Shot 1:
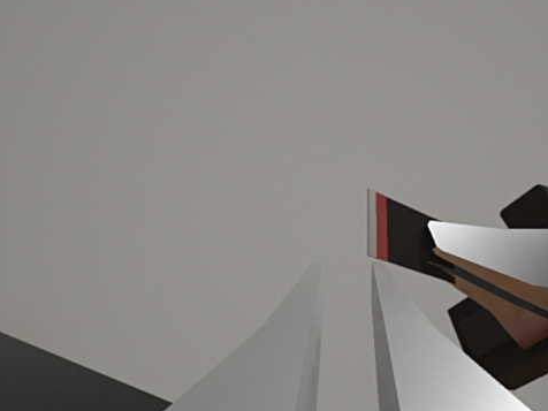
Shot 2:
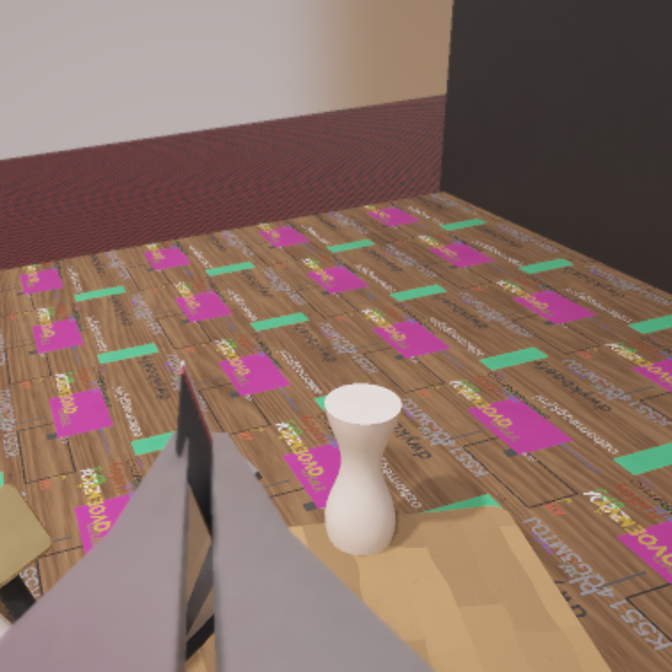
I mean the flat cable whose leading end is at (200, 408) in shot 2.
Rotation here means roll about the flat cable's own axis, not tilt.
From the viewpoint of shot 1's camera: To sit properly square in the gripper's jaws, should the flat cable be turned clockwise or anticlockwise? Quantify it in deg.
20° anticlockwise
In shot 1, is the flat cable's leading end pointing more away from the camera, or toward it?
toward
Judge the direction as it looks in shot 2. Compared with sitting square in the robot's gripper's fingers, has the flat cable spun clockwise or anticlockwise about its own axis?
anticlockwise
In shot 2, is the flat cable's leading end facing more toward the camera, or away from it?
away
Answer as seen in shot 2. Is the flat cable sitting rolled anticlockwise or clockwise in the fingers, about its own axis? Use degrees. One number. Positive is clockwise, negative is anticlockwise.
-20
